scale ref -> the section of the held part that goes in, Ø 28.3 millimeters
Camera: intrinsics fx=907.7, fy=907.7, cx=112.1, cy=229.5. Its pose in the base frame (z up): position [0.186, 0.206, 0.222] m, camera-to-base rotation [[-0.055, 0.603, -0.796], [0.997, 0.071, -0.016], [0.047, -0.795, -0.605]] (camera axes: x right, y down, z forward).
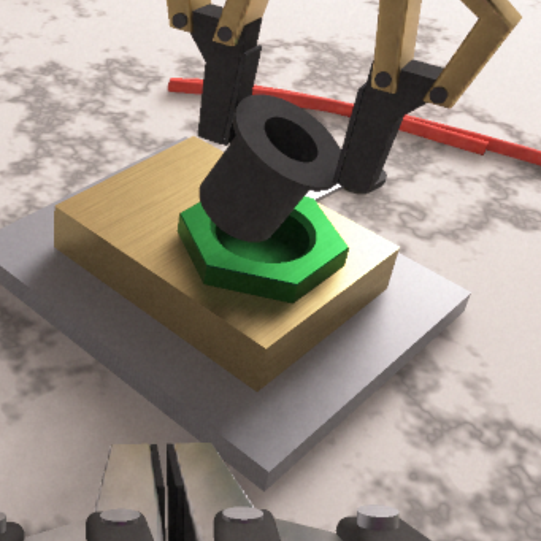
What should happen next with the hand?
Tilt the held part's top 23° to the left and 4° away from the viewer, pivoting on its bottom. Shift the held part 10 mm to the right and 10 mm away from the viewer. Then push it straight in.

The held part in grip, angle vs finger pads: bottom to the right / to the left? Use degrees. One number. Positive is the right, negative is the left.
-23

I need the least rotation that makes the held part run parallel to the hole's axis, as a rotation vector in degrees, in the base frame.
[22, -8, 0]

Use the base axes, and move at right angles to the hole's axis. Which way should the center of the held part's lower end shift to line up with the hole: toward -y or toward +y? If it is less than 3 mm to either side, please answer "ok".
+y

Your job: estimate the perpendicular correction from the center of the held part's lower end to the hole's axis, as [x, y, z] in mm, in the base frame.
[-8.5, 11.2, 0.0]
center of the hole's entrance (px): (263, 229)
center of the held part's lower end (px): (237, 207)
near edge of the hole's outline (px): (258, 258)
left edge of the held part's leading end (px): (199, 188)
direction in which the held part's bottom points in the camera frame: [-0.41, 0.62, 0.67]
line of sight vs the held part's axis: 54°
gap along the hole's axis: 14 mm
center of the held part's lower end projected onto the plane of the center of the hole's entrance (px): (231, 242)
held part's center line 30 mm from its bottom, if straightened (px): (249, 128)
